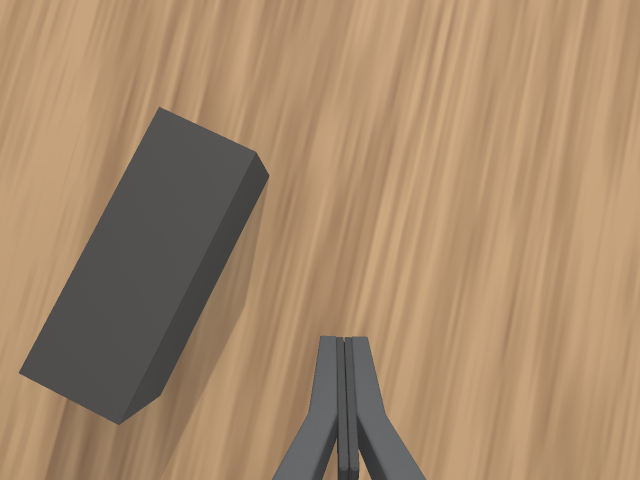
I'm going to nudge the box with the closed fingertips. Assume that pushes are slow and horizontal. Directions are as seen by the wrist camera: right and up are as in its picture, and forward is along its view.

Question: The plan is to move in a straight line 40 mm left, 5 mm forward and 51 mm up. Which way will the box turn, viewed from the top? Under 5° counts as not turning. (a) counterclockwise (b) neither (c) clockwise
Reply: a
